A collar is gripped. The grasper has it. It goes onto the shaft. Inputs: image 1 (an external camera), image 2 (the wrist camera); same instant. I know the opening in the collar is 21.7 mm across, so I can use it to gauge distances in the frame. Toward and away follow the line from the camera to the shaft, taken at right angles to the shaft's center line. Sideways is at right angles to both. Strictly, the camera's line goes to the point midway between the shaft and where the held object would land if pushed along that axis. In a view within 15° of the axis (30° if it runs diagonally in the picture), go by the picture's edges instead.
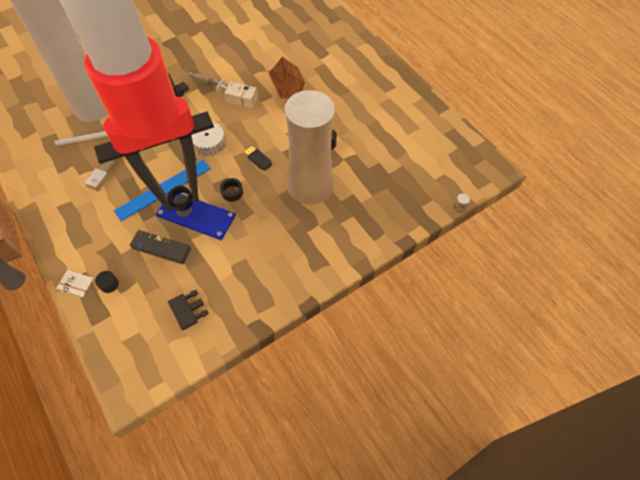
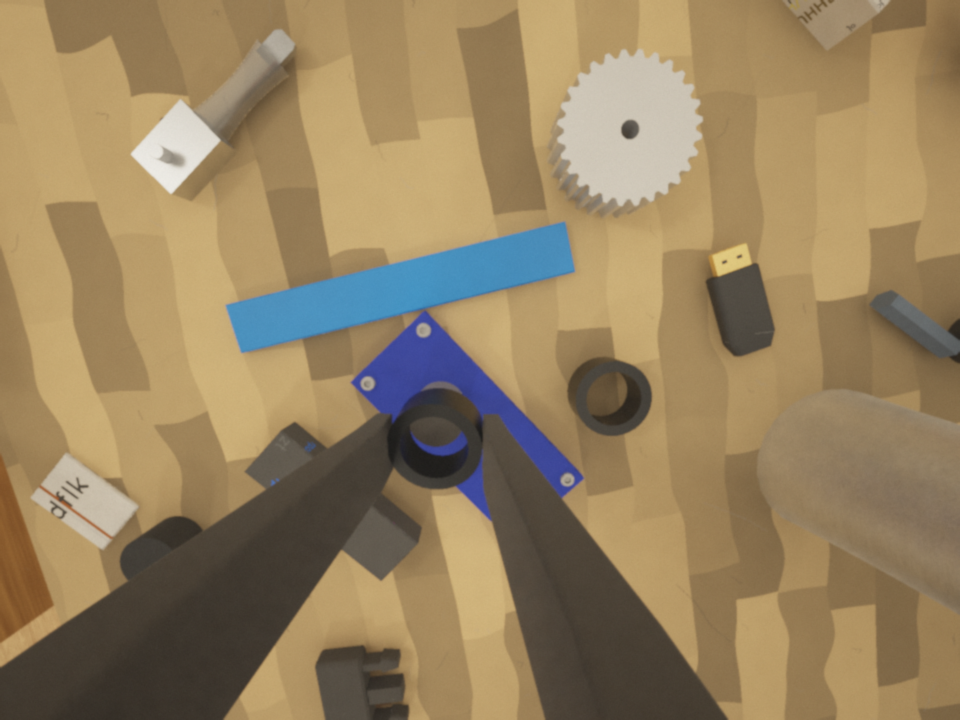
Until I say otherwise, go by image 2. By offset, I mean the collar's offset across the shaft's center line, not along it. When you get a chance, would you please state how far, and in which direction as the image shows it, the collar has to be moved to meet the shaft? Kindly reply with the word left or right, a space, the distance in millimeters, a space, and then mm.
left 2.4 mm
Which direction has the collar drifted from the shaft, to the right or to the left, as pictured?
It has drifted to the right.
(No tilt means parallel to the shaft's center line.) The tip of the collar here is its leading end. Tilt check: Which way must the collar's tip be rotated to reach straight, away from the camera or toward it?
The tip must be rotated 10° away from the camera.
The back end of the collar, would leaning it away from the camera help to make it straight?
No
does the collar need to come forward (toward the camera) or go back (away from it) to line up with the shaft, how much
forward, 1.1 mm
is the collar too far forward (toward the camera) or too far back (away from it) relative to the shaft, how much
too far back, 1.1 mm
